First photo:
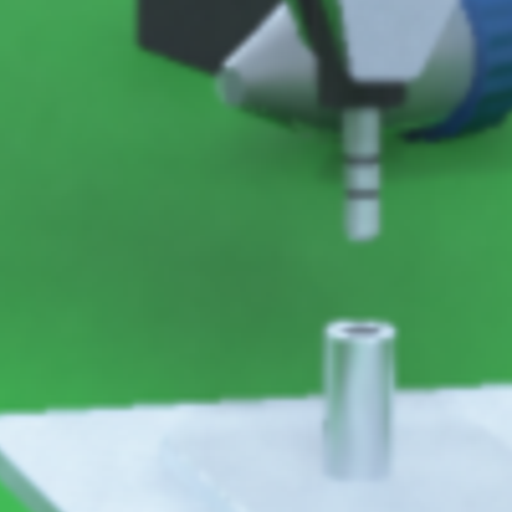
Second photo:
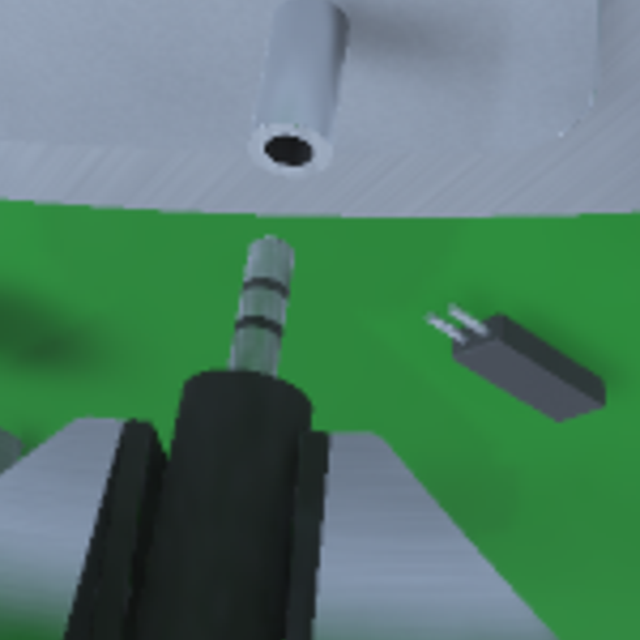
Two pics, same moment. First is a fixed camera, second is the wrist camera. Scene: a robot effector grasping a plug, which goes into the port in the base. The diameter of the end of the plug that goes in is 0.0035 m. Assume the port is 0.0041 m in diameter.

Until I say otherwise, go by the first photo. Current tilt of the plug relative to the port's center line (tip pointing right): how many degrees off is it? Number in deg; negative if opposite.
+1.9
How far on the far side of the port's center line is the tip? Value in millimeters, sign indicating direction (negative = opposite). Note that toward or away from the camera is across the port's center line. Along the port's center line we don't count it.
0.0
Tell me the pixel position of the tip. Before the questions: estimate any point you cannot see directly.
(362, 236)
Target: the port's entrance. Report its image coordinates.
(360, 331)
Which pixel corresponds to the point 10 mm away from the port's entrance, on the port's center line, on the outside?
(363, 235)
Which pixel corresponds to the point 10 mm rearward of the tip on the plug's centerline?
(362, 140)
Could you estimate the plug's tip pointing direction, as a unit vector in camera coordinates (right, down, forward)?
[0.02, 0.96, 0.28]
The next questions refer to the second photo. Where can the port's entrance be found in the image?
(289, 150)
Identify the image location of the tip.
(273, 246)
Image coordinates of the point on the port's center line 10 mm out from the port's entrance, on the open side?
(273, 248)
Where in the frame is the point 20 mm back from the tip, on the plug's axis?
(235, 475)
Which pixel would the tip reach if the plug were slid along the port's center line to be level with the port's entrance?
(289, 150)
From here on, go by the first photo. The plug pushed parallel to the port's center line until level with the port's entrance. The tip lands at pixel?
(360, 331)
